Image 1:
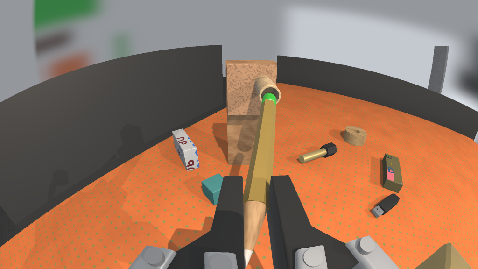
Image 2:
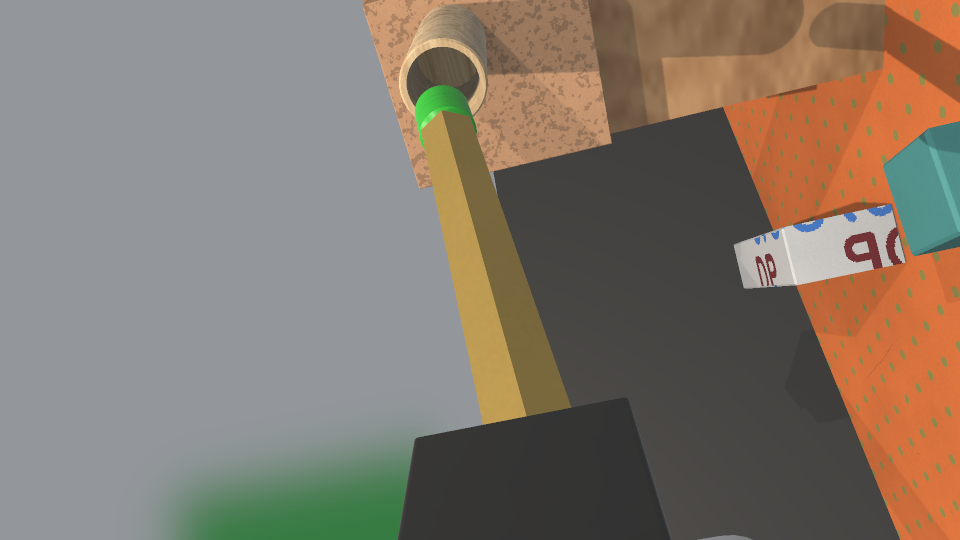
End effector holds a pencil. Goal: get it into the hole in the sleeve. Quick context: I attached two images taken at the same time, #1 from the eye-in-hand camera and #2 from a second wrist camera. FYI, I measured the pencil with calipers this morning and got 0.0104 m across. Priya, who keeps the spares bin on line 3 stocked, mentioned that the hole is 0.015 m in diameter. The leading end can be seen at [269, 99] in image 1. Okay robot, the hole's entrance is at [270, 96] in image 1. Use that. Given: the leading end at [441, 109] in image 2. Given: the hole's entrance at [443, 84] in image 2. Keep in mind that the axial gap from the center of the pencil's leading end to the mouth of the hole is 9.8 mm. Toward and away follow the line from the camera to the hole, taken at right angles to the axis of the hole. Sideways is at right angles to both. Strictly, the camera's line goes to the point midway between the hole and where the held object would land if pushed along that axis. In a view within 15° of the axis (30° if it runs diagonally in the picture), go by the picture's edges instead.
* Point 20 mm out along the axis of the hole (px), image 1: [274, 104]
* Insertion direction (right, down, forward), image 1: [0.00, -0.47, 0.88]
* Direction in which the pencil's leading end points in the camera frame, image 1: [0.18, -0.57, 0.80]
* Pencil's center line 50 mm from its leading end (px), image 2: [483, 261]
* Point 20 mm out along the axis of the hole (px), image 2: [438, 111]
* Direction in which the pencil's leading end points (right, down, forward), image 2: [-0.16, -0.60, 0.79]
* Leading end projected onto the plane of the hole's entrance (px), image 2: [443, 95]
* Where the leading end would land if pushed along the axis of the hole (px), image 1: [267, 95]
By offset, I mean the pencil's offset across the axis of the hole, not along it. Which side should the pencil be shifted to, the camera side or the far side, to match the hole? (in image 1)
The far side, 2 mm.
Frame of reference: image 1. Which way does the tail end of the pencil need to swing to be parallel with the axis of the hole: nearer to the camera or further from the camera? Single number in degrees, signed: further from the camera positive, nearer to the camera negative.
0
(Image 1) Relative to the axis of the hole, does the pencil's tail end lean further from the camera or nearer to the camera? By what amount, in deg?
0 deg
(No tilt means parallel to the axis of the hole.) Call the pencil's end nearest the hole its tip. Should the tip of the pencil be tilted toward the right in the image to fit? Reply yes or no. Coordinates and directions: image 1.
no
